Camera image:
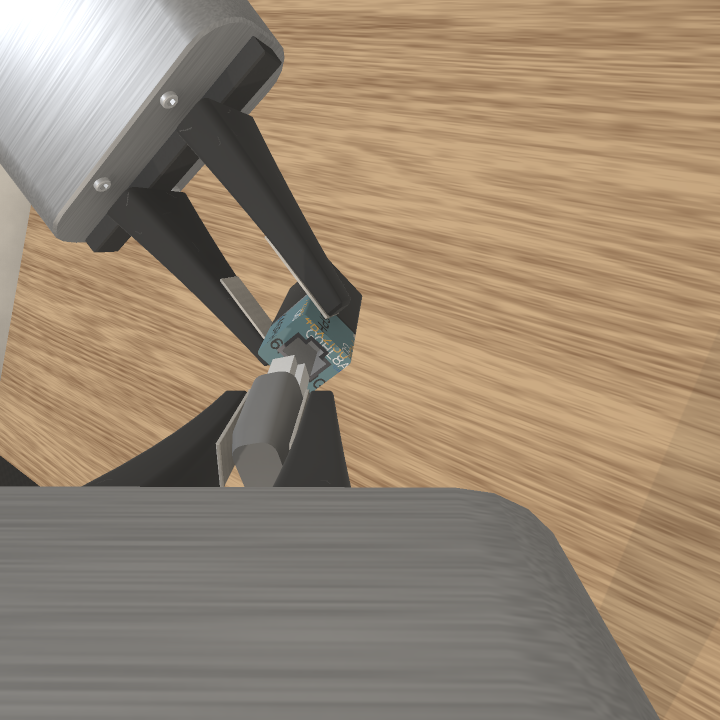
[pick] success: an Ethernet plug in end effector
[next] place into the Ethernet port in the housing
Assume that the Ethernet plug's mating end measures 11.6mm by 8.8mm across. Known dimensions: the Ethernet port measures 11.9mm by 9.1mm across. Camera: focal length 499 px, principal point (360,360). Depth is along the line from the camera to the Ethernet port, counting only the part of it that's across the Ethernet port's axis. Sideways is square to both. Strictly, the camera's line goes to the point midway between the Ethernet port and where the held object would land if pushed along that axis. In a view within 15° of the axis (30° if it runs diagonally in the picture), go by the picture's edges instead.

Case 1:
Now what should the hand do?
Swing the Ethernet plug's tail end 2 degrees left and 4 degrees farther from the camera, pivoting on its leading end. Twist it 29 degrees counterclockwise, as seen from its tail end. Move the Ethernet plug 3 mm right and 4 mm closer to the camera. Then guide it straight in.
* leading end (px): (289,373)
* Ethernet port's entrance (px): (304,357)
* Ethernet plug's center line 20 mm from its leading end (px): (278,411)
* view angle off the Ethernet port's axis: 32 degrees
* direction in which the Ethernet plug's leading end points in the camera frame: [0.02, -0.46, 0.89]
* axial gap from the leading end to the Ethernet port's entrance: 5 mm
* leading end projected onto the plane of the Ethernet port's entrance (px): (292,365)
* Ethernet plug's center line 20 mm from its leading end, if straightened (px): (274,414)
